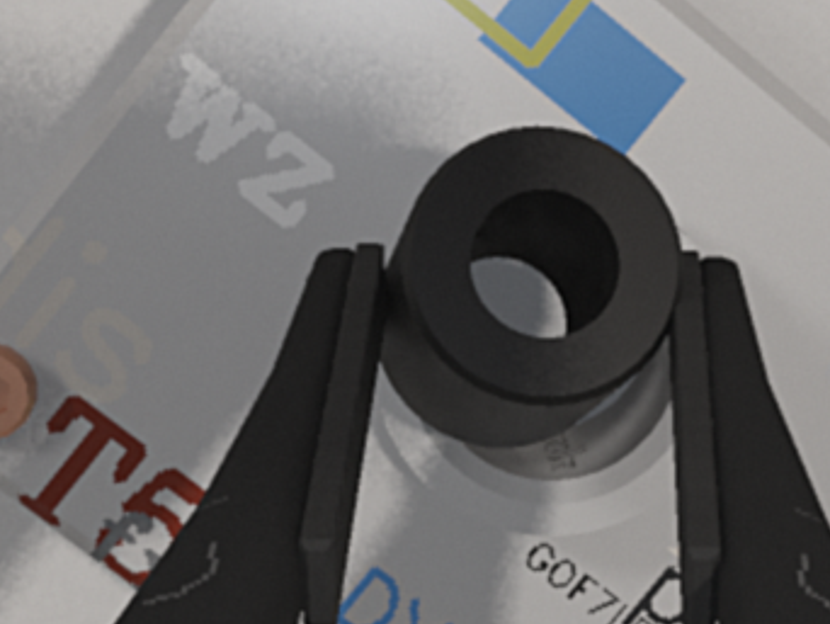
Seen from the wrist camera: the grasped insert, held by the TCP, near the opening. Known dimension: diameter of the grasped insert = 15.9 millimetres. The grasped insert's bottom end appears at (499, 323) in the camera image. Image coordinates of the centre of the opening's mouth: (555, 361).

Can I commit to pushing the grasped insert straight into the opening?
Not yet. Swing the grasped insert's back end 5 degrees left and 20 degrees down in the image, pivoting on its leading end. Shift the grasped insert 3.9 mm right and 3.6 mm down in the image. Then guide it straight in.
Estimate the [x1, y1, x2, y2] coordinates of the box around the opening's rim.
[427, 234, 681, 485]
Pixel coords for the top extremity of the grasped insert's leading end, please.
(492, 199)
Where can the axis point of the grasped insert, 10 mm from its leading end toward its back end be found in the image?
(522, 292)
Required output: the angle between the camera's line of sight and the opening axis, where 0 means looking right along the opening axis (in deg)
11
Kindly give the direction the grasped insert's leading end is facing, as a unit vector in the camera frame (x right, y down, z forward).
[-0.18, 0.15, 0.97]
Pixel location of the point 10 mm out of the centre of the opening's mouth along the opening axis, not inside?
(567, 390)
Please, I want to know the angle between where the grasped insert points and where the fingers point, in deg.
41
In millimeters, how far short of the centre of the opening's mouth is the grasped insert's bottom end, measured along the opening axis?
Can't tell exactly when looking along the axis: about 0 to 12 mm. A side view would settle it.
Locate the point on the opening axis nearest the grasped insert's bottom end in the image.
(561, 377)
